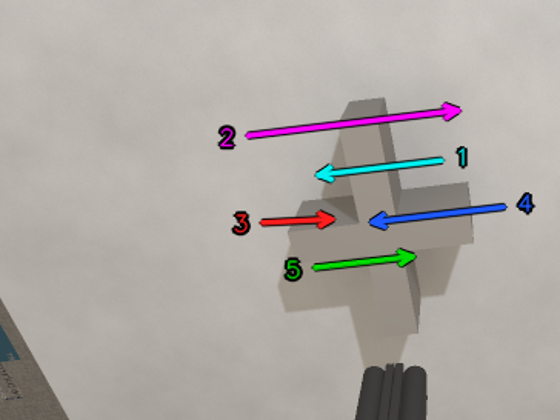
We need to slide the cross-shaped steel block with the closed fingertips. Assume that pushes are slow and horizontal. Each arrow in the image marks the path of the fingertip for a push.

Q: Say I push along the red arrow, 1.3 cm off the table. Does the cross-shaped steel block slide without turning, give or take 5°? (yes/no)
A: yes

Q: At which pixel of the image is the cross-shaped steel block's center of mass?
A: [384, 221]

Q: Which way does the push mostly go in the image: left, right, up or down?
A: right

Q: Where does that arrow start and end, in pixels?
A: From [262, 222] to [332, 219]
